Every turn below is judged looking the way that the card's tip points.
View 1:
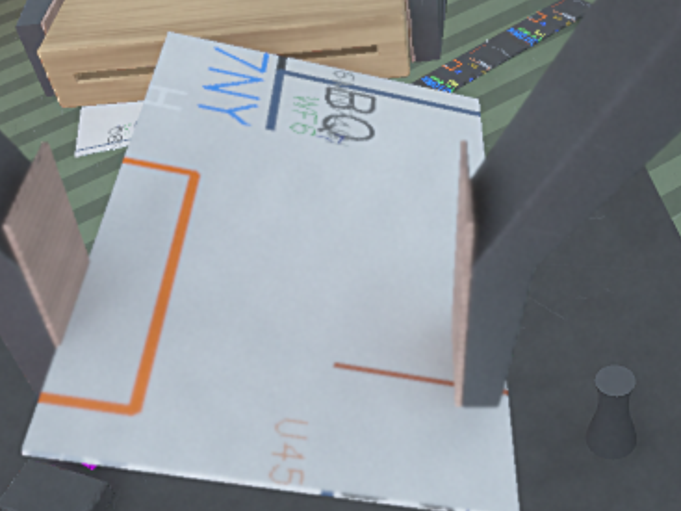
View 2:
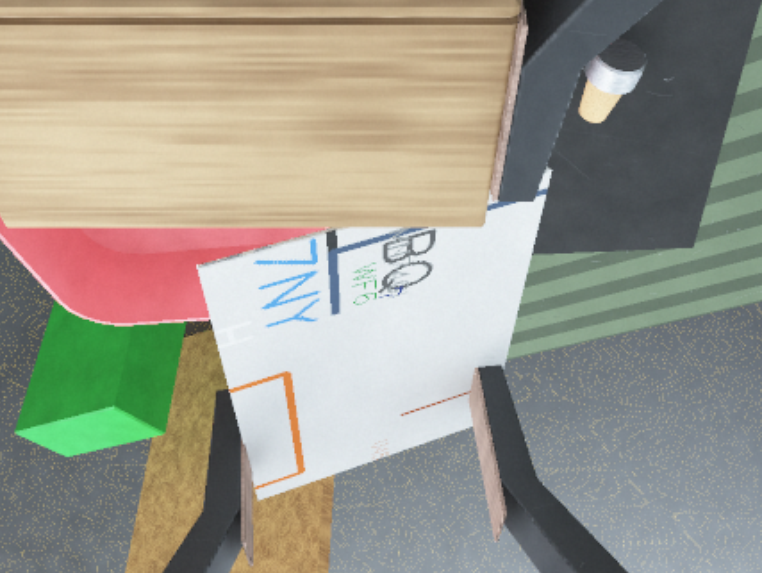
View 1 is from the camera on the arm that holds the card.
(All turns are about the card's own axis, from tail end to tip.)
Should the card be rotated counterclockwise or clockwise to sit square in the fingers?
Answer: counterclockwise

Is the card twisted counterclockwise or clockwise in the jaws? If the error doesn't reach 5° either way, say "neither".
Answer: clockwise
